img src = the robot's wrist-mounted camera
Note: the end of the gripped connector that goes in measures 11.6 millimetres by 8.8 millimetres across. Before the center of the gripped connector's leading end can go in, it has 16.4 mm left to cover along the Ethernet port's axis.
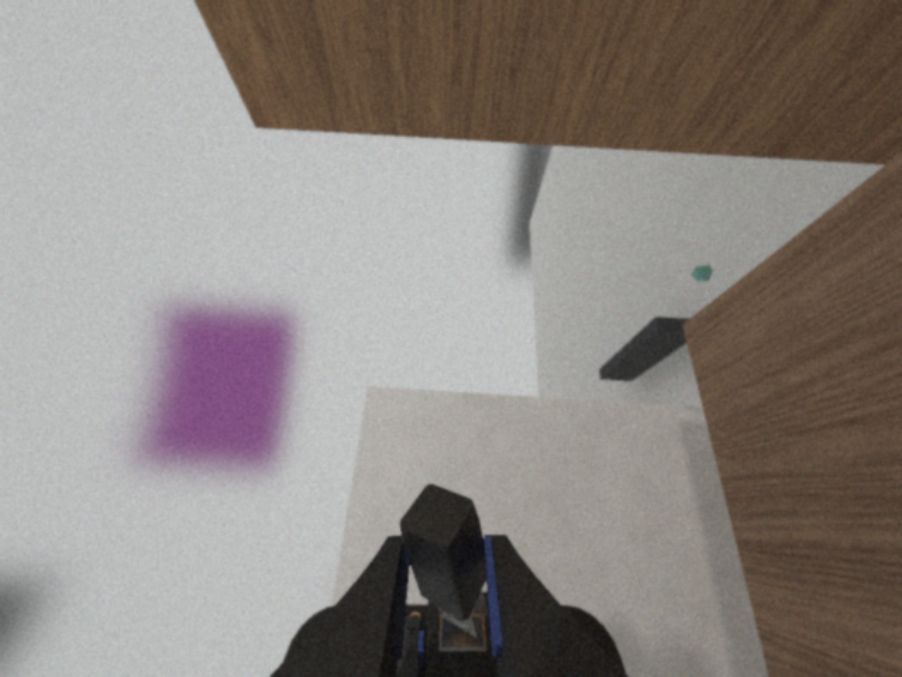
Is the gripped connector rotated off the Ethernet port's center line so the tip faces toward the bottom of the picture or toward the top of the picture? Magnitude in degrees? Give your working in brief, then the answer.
Tip at (463,614)
30 mm back along its center line: (445,546)
If it were straight, that would be at (467,569)
The difference has a component of 24.5 px toward the top of the picture
At about 4.67 px/mm, that's 24.5 / 4.67 = 5.2 mm
Its back end leans asin(5.2 / 30) = 10° that way, so its tip points toward the bottom of the picture
=> Down, 10°
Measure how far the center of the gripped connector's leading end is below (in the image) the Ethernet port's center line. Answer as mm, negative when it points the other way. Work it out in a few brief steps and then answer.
Tip at (463,614), Ethernet port at (462,631)
Gap along the axis ≈ 16.4 mm
Pushed straight in, it lands at (462,633)
Its miss has a component of 1.2 px toward the bottom of the picture
Scale that way ≈ 4.12 px/mm
Offset = 1.2 / 4.12 = 0.3 mm
=> 0.3
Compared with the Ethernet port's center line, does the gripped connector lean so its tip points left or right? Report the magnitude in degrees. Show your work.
Tip at (463,614)
30 mm back along its center line: (445,546)
If it were straight, that would be at (467,569)
The difference has a component of 21.2 px left
At about 4.31 px/mm, that's 21.2 / 4.31 = 4.9 mm
Its back end leans asin(4.9 / 30) = 9° that way, so its tip points right
=> Right, 9°
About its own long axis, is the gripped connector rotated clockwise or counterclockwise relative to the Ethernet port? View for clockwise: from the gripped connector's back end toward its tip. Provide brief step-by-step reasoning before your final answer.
Across its tip, its midline runs from (455,631) to (471,598)
Matched to the Ethernet port, that would run from (464,633) to (463,597)
So it's rolled about 31° clockwise
=> Clockwise
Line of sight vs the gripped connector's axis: 27°
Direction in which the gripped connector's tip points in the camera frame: [0.16, 0.88, 0.45]
